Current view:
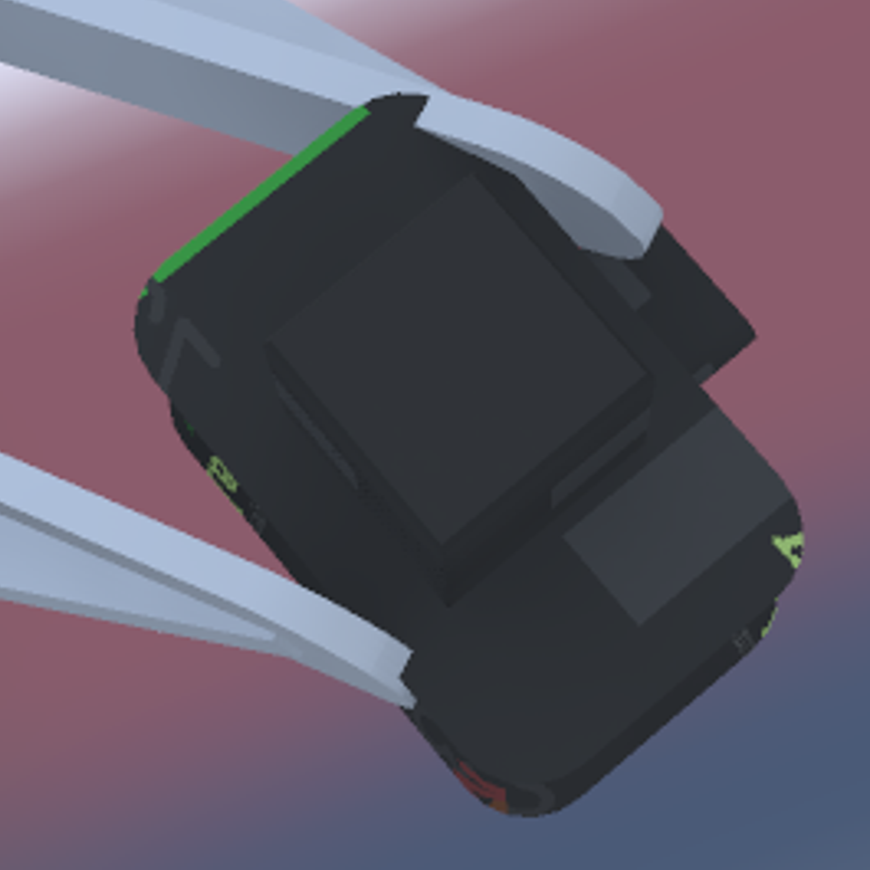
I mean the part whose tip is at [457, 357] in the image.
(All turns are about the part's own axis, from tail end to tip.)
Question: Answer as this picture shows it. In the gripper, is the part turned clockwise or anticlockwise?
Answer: Clockwise
